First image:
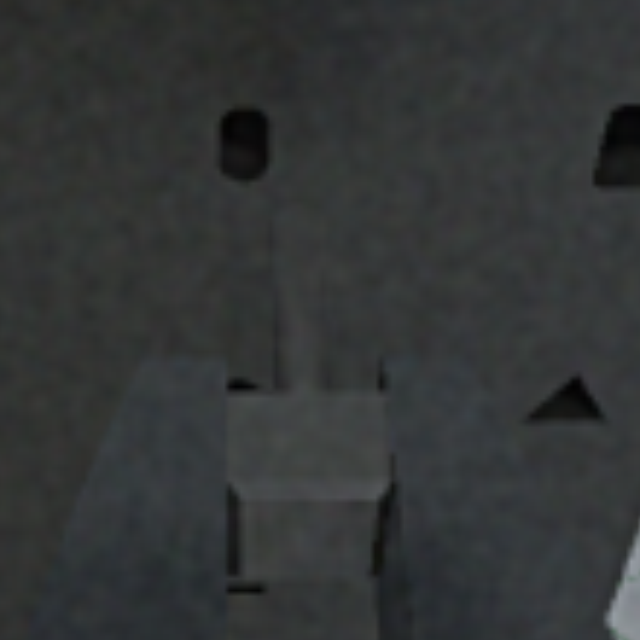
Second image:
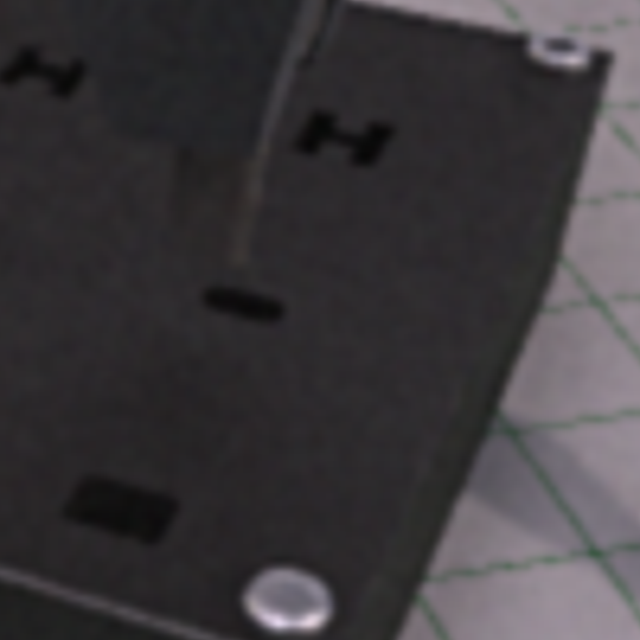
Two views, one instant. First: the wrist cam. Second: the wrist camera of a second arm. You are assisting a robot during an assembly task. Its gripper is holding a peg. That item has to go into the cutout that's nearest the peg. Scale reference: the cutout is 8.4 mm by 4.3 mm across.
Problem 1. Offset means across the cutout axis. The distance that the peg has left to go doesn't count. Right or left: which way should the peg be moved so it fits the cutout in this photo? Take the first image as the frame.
left
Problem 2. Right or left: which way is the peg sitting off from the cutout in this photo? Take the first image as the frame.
right
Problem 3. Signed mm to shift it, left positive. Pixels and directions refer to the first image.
4.1 mm
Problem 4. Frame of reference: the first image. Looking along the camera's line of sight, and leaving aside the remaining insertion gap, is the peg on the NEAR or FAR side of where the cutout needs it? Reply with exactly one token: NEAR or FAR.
FAR
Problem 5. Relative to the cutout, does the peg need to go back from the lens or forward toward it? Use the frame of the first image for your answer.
Forward toward the lens, 3.4 mm.
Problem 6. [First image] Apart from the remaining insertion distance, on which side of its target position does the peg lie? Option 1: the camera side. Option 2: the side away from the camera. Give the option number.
2
